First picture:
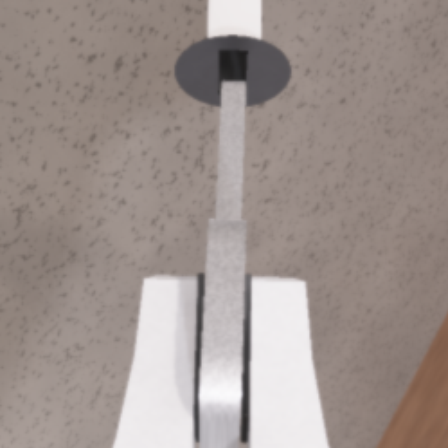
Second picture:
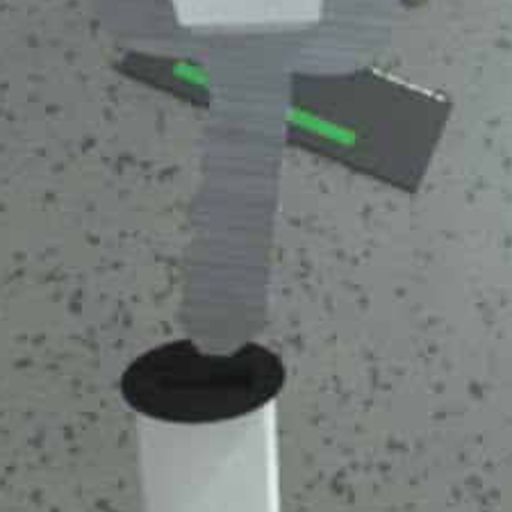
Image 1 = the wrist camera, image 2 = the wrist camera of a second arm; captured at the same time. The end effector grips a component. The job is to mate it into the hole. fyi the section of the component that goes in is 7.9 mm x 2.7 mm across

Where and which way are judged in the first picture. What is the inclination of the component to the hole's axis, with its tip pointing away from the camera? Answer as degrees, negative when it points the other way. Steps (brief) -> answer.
If it were straight, the component would be seen about 54° from end-on
It's seen about 47° from end-on
Its tail end leans 54 - 47 = 7° closer to the camera, so its tip points farther from the camera
Answer: 7
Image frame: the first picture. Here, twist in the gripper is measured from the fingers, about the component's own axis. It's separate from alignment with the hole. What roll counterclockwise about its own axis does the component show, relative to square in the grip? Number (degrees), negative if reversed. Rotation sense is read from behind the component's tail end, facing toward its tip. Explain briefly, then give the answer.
Across its tip, its midline runs from [222, 88] to [245, 88]
Square in the fingers, that would run from [222, 88] to [245, 88]
So it's rolled about 0°
Answer: 0
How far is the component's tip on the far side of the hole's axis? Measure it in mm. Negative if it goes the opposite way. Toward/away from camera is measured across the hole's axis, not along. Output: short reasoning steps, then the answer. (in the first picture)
The first picture: tip at [234, 88], hole at [232, 72]
The second picture: tip at [216, 346], hole at [203, 377]
Let g be the gap along the axis, d the offset away from the first picture's camera, and s the offset to the right in the first picture
s ≈ 0.2 mm
In the first picture it looks 1.7 mm out along the axis: 0.8 g + 0.6 d = 1.7
In the second picture it looks 1.2 mm across the axis (right is positive): -0.99 d - 0.15 s = 1.2
Solving: g = 3.1 mm, d = -1.2 mm
Answer: -1.2
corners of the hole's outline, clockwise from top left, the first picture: [218, 49], [248, 49], [245, 95], [218, 94]
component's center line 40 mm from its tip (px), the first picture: [221, 388]
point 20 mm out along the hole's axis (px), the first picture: [229, 220]
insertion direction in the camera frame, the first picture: [0.03, -0.93, 0.37]
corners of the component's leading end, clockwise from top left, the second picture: [204, 337], [232, 340], [229, 356], [200, 353]
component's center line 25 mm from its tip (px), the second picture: [240, 58]
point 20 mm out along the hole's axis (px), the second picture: [188, 158]
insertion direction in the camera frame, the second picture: [0.00, 0.91, 0.42]
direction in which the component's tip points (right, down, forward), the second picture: [-0.12, 0.91, 0.40]
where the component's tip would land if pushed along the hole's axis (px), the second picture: [218, 378]
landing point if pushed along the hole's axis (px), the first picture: [234, 66]
